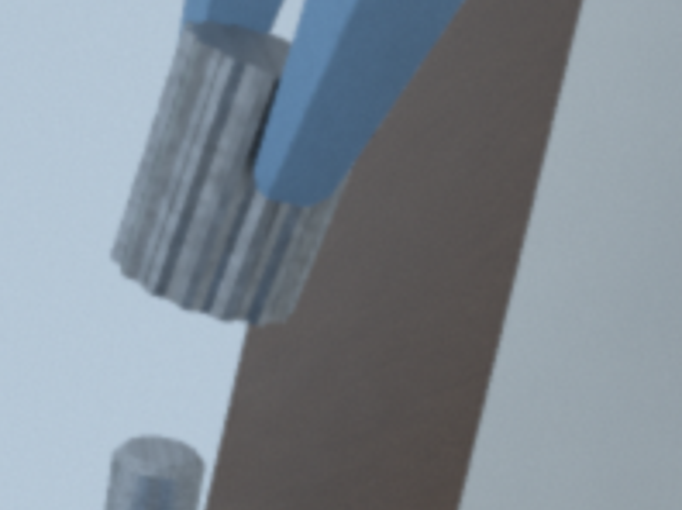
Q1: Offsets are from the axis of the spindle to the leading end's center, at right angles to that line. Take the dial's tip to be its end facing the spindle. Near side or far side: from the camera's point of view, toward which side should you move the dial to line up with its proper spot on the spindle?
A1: Near side

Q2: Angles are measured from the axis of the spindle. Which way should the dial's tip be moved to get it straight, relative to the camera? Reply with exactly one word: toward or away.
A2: toward

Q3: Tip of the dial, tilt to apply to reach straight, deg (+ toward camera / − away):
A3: 4°

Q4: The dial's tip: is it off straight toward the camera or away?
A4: Away, by 4°.

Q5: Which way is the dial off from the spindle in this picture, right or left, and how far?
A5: Right, 1 mm

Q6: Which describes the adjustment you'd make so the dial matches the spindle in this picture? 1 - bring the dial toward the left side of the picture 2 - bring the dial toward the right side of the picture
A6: 1

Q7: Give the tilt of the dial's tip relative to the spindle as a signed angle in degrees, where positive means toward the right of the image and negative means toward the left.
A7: -11°
